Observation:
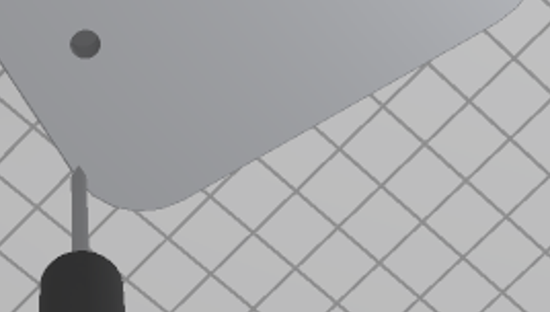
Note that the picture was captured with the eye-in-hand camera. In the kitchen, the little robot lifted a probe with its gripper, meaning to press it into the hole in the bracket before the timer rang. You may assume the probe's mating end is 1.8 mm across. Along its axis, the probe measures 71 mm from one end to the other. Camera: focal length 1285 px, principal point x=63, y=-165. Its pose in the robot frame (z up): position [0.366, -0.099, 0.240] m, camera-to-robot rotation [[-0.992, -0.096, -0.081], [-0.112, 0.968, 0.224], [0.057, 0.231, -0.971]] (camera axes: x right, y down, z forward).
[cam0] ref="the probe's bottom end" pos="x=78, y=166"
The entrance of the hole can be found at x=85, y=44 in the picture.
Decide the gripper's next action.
Tilt the probe's back end 3.3° right, pivoting on its tip. Move the probe 3.4 mm right and 3.1 mm towards the camera. Then slide it straight in.
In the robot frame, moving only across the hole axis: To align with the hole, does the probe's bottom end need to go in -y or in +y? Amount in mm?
-y, 3.9 mm
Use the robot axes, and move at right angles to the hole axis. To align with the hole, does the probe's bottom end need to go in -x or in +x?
-x
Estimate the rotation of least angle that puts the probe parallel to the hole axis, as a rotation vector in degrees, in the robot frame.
[1, -3, 0]
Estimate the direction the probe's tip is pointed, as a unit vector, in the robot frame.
[-0.05, -0.02, -1.00]
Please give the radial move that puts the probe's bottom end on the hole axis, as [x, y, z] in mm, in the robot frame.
[-2.5, -3.9, 0.0]
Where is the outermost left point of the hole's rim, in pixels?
x=70, y=46
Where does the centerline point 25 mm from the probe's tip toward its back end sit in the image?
x=81, y=289
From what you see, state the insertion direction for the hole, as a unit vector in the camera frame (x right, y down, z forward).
[-0.06, -0.23, 0.97]
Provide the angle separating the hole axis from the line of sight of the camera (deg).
23.0°
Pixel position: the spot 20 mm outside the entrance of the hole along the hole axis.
x=96, y=106
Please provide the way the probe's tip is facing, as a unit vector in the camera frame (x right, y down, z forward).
[0.00, -0.25, 0.97]
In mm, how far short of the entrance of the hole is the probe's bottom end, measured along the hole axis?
28.8 mm
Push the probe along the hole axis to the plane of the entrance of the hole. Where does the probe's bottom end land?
x=64, y=68
